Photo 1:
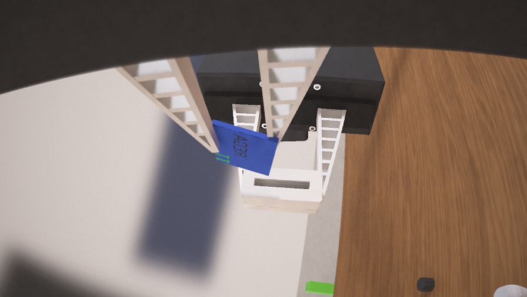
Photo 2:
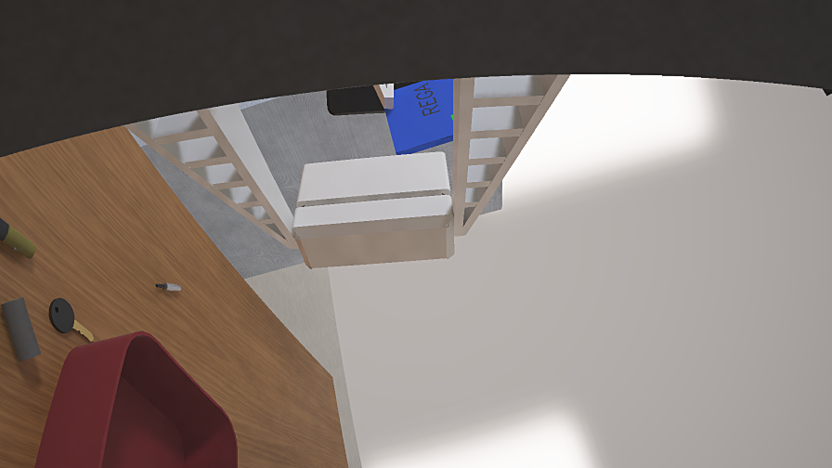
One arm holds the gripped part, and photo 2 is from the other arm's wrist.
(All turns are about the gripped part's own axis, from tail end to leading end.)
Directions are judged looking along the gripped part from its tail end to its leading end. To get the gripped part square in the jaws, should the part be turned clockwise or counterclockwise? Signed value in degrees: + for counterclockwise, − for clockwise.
18
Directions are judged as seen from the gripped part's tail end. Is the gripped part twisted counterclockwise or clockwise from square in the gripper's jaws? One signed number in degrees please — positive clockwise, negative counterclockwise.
18
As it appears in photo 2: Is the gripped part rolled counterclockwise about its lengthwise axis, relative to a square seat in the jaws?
Yes
